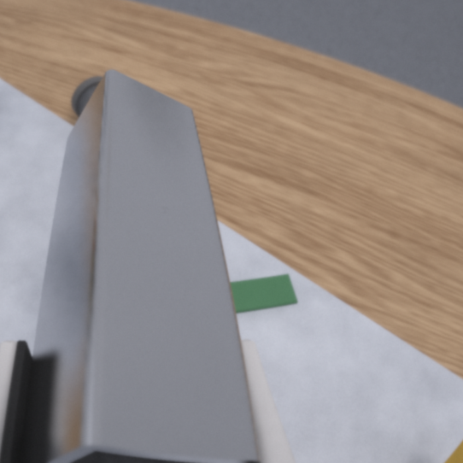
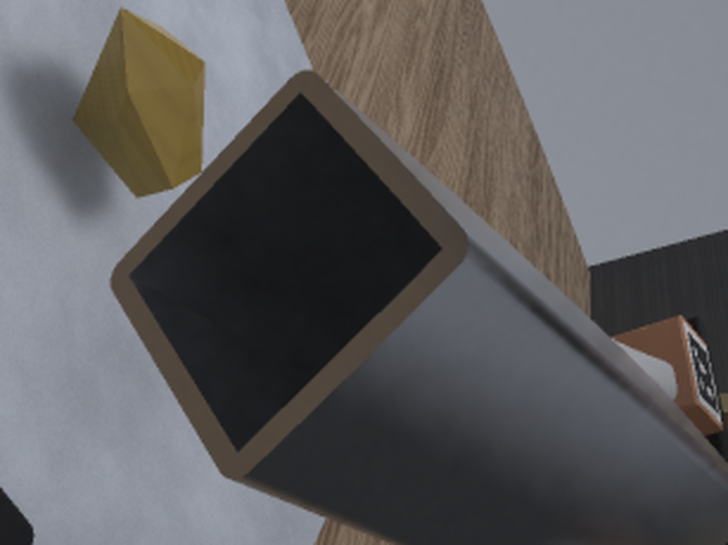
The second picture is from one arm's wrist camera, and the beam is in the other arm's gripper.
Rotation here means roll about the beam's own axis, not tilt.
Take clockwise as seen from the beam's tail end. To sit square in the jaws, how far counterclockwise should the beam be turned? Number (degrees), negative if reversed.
29
